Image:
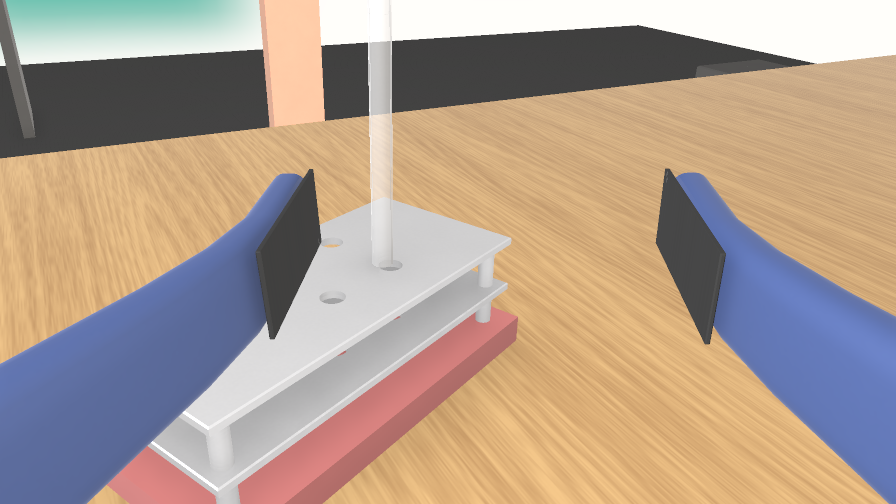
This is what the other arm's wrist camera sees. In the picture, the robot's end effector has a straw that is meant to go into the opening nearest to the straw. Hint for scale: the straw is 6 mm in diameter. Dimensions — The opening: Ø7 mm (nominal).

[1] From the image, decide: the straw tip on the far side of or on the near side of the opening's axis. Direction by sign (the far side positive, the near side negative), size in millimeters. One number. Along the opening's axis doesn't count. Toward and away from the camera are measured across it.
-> 1

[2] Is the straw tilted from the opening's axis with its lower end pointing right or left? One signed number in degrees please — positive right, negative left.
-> 0

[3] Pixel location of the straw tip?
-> (382, 262)

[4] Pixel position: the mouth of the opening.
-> (390, 265)

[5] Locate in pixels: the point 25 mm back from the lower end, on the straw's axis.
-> (381, 182)

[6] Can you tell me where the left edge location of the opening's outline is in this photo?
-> (378, 265)

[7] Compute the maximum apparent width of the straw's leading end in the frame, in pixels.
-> 21 px

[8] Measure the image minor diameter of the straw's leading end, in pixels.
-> 9 px

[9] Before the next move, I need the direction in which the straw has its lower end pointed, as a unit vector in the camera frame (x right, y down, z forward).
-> [-0.03, 0.89, 0.45]

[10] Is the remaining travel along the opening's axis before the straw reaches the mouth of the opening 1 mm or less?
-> yes

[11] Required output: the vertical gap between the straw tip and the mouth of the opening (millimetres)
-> 0 mm

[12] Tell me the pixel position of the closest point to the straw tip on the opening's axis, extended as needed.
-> (390, 264)

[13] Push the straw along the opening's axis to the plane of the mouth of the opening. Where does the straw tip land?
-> (382, 263)

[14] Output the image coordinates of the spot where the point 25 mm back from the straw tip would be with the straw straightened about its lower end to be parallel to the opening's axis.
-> (381, 182)
